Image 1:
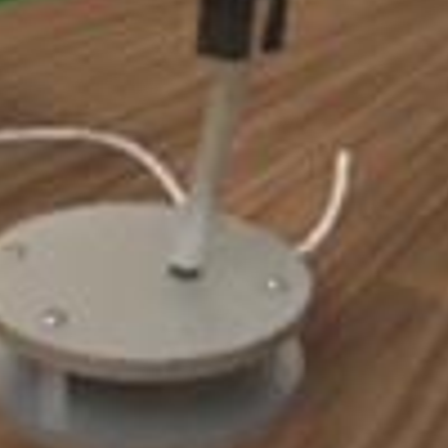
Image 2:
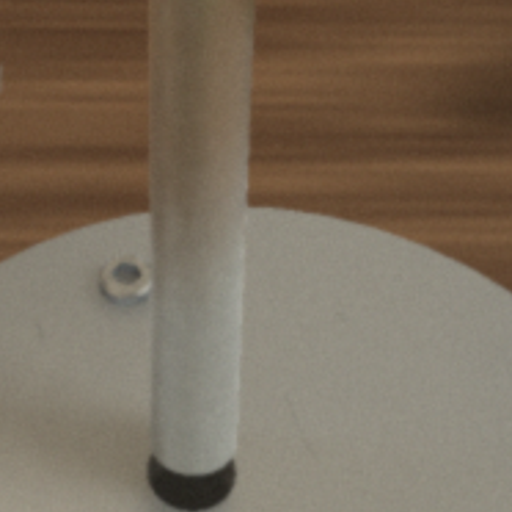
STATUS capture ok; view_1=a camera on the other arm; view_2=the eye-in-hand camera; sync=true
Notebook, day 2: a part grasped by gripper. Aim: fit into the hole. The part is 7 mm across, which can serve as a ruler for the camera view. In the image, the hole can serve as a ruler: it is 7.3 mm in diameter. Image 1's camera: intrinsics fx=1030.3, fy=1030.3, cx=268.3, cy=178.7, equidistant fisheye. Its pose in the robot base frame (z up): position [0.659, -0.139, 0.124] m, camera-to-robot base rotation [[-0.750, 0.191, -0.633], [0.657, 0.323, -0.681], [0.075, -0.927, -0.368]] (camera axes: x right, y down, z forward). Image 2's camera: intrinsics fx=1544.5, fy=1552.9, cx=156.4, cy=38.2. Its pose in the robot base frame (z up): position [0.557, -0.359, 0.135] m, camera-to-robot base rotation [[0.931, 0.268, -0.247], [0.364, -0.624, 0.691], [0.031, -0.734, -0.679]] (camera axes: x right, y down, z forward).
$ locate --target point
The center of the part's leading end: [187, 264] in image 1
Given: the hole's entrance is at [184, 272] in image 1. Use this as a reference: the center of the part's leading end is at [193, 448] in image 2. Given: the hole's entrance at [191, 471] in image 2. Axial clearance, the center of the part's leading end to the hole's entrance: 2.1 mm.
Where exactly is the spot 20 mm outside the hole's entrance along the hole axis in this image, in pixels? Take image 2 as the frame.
[204, 319]
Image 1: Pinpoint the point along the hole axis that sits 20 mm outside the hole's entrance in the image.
[188, 185]
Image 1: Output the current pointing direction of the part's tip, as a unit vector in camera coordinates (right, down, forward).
[-0.24, 0.88, 0.41]
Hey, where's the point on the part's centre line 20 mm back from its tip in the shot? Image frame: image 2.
[196, 257]
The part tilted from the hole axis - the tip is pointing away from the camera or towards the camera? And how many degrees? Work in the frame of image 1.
4° away
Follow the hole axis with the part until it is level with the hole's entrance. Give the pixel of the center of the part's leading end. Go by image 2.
[191, 463]
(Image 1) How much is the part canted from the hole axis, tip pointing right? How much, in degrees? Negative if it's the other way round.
-9
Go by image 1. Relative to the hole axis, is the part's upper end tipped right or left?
right
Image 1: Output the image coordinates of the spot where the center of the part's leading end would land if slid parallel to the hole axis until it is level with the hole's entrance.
[187, 273]
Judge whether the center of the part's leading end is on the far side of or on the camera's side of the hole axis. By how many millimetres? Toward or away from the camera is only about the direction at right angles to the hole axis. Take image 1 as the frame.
0 mm
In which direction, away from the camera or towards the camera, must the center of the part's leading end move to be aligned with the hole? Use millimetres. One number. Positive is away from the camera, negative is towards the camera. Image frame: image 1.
0
